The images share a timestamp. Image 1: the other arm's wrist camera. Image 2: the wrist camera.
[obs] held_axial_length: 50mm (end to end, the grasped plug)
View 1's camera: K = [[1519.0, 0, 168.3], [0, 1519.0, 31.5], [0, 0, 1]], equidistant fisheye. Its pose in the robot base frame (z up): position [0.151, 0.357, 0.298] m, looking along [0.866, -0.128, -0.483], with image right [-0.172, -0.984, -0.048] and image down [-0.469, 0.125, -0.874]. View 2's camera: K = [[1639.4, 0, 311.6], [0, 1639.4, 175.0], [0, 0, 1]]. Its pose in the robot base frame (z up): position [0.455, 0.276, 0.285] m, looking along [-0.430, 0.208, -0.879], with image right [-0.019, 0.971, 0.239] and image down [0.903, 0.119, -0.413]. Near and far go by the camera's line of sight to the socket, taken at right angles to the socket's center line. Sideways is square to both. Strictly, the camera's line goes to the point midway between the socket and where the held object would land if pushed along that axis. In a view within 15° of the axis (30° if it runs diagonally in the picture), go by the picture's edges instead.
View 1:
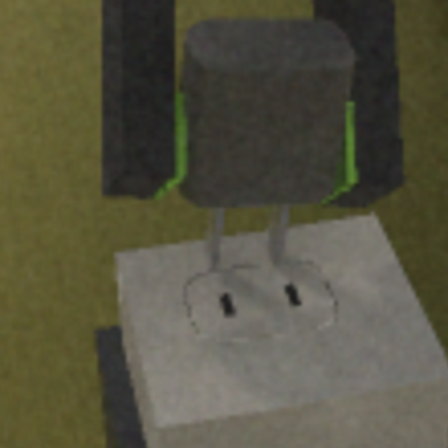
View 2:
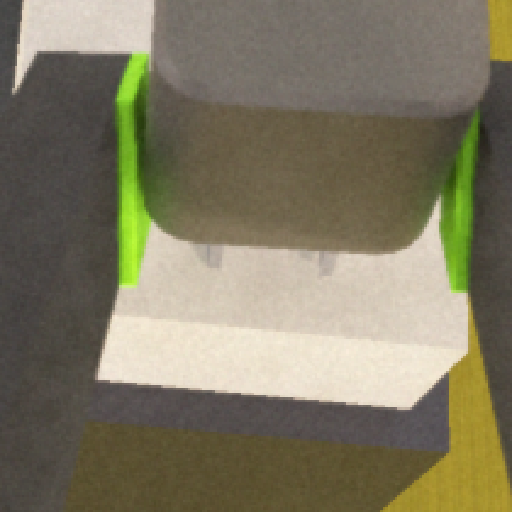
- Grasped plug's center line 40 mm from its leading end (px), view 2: (311, 71)
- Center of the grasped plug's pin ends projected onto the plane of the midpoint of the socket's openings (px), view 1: (242, 264)
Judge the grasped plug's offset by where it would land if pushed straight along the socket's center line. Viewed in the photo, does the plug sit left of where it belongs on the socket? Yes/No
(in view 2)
No
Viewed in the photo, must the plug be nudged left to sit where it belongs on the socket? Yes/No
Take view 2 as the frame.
Yes
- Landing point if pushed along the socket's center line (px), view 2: (267, 251)
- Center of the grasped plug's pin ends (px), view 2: (269, 247)
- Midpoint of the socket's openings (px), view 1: (260, 300)
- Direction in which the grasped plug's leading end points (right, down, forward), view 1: [-0.08, 0.87, 0.49]
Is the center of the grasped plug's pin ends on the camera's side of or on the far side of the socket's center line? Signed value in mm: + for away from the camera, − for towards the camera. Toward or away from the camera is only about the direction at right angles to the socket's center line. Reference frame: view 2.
-10
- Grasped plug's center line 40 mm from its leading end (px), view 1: (265, 85)
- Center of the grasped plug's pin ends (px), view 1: (242, 260)
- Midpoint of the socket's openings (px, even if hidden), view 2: (263, 157)
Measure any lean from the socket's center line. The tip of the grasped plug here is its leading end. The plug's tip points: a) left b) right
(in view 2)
b
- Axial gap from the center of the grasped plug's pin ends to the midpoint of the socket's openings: 1 mm
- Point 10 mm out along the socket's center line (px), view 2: (282, 120)
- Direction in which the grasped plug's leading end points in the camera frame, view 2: [-0.12, 0.45, 0.89]
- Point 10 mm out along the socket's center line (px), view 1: (259, 258)
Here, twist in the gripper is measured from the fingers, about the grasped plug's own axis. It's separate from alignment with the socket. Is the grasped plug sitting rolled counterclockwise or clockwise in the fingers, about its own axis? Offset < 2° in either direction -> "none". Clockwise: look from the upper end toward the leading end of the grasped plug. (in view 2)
none
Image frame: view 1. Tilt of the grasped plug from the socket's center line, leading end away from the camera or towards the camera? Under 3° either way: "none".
none
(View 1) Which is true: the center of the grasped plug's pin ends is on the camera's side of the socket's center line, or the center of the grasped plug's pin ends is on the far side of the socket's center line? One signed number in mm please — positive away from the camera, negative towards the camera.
11
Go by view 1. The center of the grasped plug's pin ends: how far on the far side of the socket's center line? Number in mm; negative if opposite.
11
